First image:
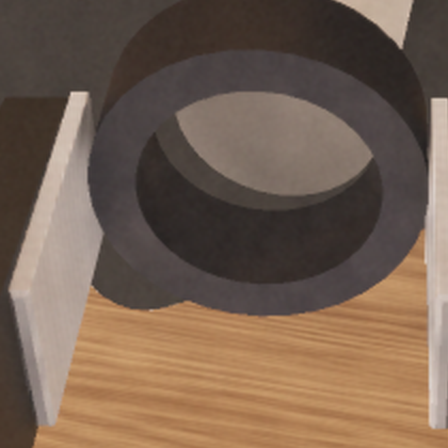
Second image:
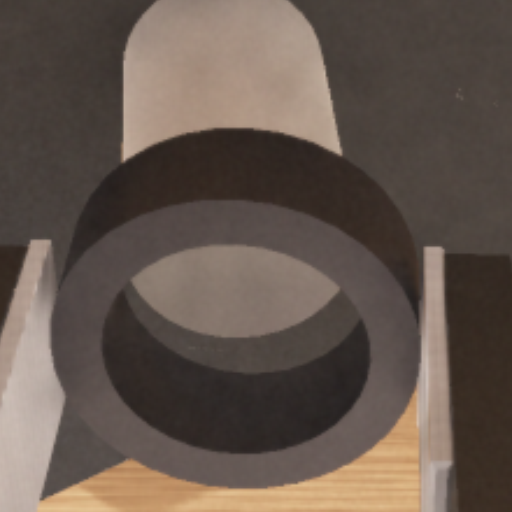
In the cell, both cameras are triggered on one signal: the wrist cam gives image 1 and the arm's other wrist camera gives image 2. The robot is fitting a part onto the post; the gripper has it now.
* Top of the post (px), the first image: (278, 111)
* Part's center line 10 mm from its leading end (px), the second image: (238, 344)
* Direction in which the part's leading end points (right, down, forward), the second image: [-0.03, -0.62, 0.78]
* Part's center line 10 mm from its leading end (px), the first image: (261, 183)
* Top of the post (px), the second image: (240, 245)
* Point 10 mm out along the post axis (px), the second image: (247, 310)

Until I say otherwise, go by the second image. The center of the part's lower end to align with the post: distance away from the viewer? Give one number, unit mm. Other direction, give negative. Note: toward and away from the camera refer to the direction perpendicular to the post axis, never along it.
-1.1

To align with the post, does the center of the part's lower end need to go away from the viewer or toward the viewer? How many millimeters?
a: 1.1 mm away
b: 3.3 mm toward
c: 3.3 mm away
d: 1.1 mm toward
d
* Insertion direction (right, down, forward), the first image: [0.10, -0.61, 0.78]

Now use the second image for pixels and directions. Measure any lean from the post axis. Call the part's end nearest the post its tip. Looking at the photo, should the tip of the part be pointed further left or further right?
It should be pointed further left.

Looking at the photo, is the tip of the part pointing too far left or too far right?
It's pointing too far right.
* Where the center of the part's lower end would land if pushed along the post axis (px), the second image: (244, 255)
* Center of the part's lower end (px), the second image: (246, 276)
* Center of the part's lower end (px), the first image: (268, 121)
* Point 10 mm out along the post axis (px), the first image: (258, 170)
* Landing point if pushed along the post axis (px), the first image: (275, 102)

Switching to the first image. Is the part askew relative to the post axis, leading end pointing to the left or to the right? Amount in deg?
Left, 7°
